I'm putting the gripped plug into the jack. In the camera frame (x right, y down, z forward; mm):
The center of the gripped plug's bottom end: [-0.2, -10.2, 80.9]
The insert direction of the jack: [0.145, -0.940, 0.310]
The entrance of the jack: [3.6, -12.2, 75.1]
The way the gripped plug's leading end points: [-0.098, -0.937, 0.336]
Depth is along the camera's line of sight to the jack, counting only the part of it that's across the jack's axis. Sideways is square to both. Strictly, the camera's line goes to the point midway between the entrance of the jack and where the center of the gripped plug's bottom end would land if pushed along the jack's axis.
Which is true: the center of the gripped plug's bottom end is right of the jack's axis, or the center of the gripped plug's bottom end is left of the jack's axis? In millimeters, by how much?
3.5 mm left
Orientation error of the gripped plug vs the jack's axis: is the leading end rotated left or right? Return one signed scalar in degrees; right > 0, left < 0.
-13.9
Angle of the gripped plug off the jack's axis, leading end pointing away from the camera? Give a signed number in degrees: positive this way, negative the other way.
2.2
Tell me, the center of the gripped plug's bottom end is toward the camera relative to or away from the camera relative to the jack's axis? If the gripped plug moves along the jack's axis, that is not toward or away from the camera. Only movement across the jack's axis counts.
Away
